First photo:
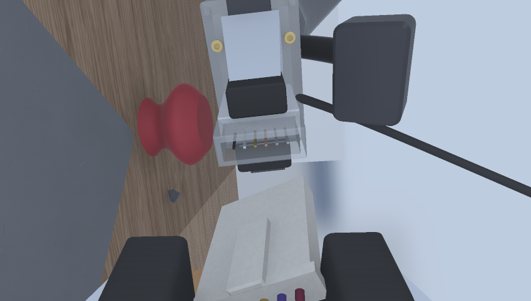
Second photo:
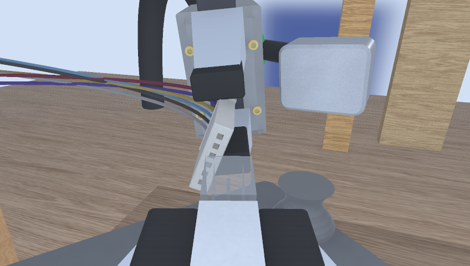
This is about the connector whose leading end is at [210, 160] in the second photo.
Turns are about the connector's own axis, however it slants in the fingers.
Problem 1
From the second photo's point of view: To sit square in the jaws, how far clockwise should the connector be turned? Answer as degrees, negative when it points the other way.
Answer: -27

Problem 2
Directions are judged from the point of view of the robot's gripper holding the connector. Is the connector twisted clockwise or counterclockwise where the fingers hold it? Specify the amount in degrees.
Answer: Counterclockwise, 27°

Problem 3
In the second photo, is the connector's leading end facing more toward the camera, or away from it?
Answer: Toward

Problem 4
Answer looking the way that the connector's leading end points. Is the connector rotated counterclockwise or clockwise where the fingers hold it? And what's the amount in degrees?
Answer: Counterclockwise, 27°

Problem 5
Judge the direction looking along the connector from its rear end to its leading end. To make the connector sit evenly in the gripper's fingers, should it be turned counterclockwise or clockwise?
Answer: Clockwise
